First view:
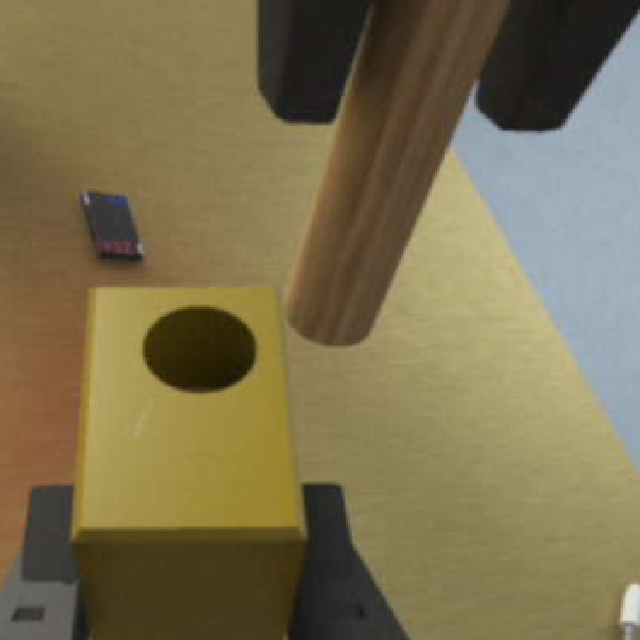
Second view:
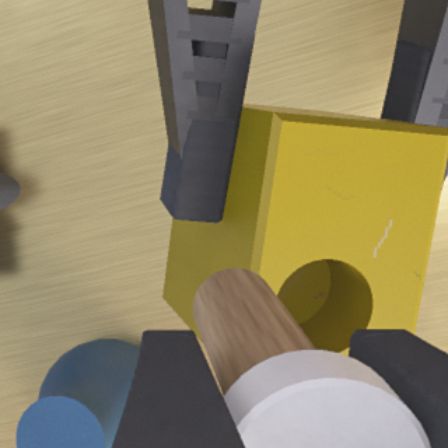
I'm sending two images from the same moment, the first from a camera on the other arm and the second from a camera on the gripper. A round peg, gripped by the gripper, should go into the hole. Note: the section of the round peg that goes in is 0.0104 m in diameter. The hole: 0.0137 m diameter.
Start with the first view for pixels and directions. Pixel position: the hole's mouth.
[199, 348]

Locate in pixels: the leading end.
[328, 313]

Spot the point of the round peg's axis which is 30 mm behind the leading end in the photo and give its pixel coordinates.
[414, 73]

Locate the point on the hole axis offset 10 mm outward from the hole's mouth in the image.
[201, 288]

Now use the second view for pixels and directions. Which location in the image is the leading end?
[233, 307]

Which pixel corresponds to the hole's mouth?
[323, 308]

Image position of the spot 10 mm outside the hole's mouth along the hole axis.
[351, 327]

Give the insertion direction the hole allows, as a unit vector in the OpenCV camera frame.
[-0.06, -0.24, 0.97]

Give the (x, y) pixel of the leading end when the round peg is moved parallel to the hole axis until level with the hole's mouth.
[220, 296]

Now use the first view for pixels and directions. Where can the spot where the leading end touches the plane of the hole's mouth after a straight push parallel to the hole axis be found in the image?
[321, 351]

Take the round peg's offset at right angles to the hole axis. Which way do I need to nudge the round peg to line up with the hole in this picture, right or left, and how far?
Left, 14.4 mm

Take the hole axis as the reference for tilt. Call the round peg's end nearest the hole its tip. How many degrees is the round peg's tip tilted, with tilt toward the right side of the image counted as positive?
-7°

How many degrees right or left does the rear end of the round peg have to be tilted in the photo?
7° left.

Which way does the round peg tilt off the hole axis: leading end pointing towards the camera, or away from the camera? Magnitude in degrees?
towards, 3°
